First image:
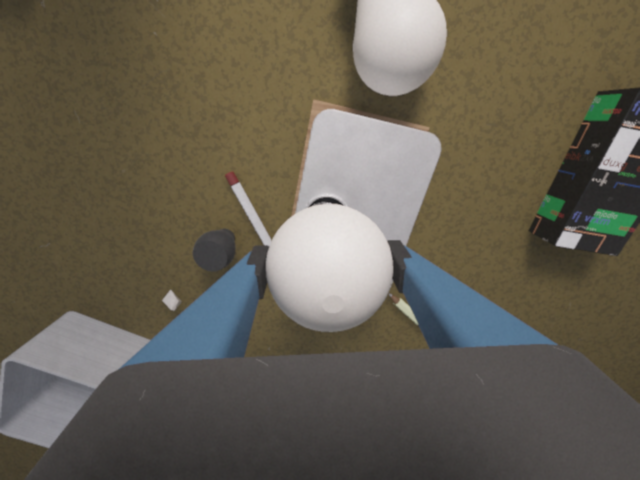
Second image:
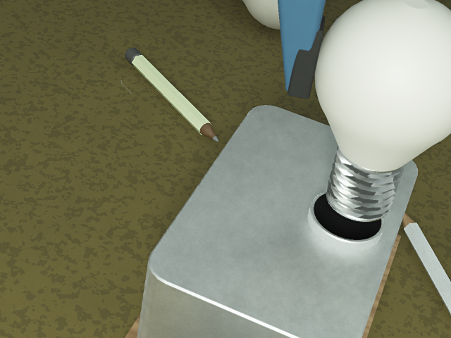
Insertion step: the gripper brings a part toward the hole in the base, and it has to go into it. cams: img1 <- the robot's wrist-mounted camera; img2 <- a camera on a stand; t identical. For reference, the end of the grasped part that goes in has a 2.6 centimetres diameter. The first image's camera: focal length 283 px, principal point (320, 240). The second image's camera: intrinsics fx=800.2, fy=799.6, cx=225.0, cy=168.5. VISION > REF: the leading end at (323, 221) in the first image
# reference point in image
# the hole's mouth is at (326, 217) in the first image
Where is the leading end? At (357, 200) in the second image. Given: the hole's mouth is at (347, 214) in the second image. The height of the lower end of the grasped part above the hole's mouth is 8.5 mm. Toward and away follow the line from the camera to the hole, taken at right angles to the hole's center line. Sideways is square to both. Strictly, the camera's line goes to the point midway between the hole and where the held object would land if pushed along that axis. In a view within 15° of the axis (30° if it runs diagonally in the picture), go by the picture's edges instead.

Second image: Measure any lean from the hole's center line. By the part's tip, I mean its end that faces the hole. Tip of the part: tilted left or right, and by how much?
Right by 3°

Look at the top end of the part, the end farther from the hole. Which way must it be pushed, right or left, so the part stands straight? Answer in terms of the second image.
Right

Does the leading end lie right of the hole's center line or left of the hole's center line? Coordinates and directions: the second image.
Right

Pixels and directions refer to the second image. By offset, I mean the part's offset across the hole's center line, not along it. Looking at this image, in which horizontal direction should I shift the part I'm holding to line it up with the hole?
To the left.
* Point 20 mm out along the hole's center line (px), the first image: (326, 228)
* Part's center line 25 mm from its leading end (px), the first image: (325, 237)
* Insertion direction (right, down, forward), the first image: [0.02, -0.40, 0.92]
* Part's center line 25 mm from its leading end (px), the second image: (372, 150)
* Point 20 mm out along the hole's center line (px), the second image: (361, 177)
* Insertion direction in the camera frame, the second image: [-0.16, 0.75, 0.64]
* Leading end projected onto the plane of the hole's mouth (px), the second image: (352, 216)
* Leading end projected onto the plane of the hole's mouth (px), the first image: (323, 217)
